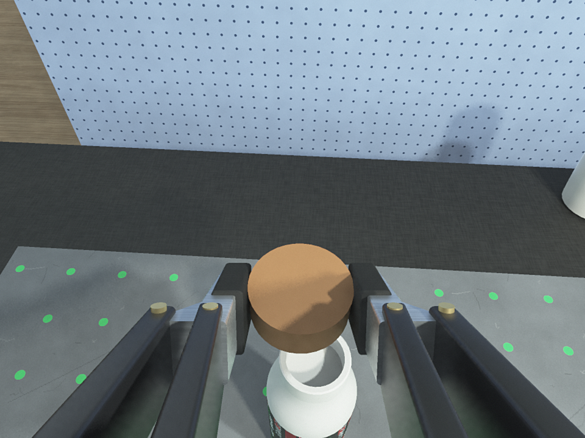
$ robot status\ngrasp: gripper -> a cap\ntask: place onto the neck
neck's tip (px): (315, 356)
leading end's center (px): (299, 306)
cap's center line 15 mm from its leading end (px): (300, 286)
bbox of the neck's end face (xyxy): [280, 325, 350, 392]
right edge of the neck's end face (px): (350, 360)
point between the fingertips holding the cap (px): (299, 290)
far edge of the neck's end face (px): (317, 325)
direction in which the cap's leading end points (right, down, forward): [-0.02, 0.66, 0.75]
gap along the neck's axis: 40.1 mm
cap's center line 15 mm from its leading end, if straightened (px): (300, 286)
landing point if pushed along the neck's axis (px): (297, 350)

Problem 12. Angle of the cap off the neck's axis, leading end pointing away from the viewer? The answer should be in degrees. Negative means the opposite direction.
0

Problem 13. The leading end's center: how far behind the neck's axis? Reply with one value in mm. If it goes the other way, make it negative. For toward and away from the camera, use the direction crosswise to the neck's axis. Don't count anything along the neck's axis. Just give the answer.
2.3

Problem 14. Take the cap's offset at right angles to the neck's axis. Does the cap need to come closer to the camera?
Yes.
